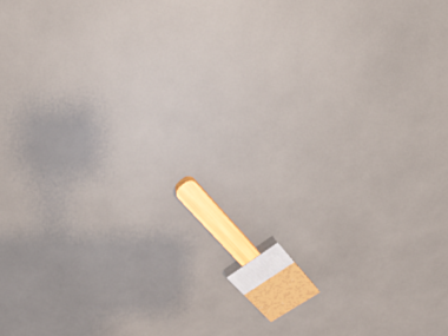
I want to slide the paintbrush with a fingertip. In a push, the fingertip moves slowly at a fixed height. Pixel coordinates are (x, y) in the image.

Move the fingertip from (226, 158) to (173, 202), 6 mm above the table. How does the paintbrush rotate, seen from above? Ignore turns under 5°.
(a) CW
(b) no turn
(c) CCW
c
